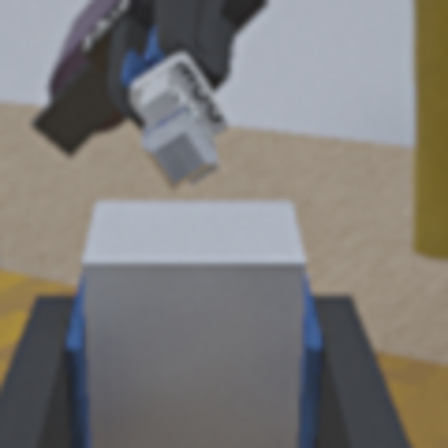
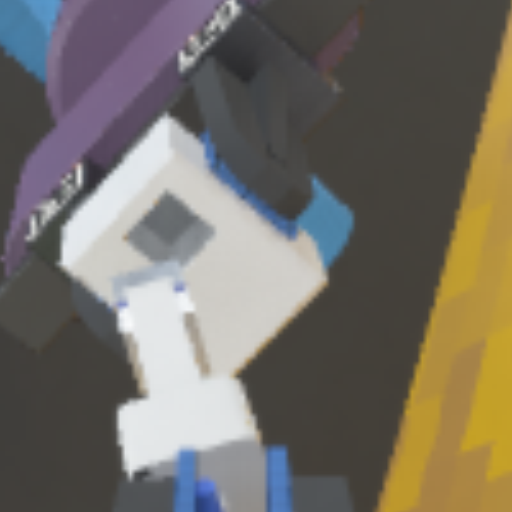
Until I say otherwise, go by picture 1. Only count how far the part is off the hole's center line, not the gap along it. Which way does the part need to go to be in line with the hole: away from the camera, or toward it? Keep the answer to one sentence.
It needs to go away from the camera.
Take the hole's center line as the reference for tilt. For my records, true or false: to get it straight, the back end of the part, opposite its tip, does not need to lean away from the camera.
True
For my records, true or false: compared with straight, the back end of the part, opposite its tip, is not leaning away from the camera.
False
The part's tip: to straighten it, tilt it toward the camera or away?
Away, by 6.1°.
